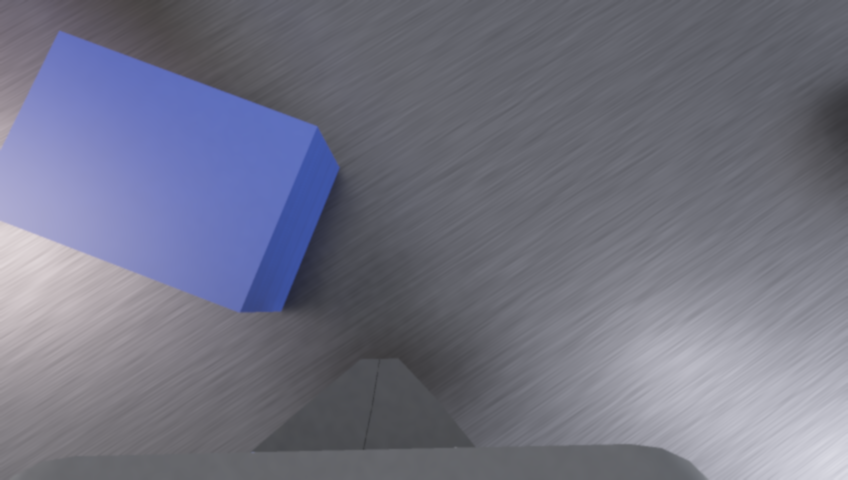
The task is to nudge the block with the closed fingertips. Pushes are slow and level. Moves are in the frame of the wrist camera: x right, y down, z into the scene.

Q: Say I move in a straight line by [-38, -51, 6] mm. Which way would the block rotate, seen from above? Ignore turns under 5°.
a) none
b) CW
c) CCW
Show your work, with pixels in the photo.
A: The push goes from [380, 383] to [253, 203].
In the photo, it goes mostly up.
The center of mass is at [181, 185]. Projected to the push's height, it's at [153, 171].
The push's line passes right of the center of mass.
Pushing up, right of the center of mass, turns it counterclockwise.
Answer: c
